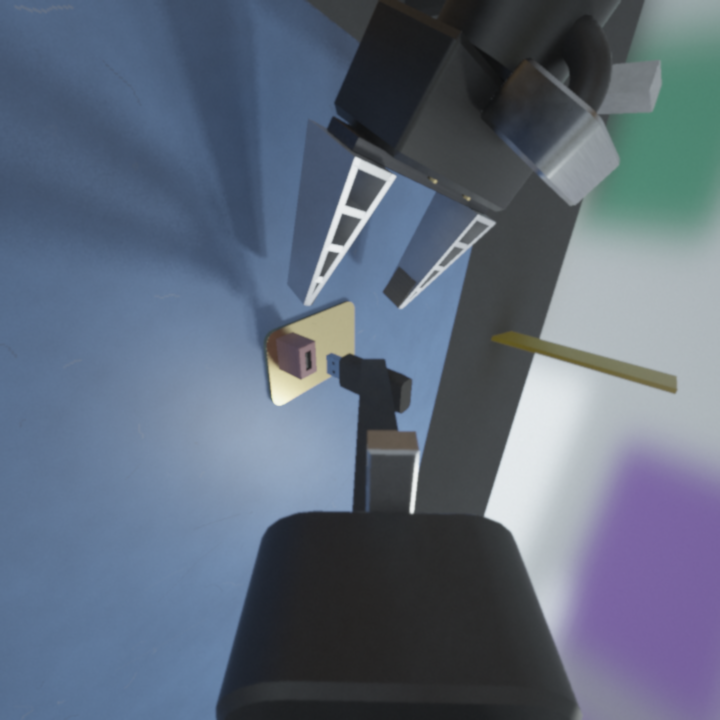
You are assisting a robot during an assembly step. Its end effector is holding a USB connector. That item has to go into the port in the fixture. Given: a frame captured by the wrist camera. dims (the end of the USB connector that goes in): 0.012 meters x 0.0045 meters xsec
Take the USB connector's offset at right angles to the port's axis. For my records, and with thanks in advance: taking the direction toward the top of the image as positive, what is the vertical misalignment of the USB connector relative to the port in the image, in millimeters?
+3 mm

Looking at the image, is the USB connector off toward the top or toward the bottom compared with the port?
It's off toward the top of the image.
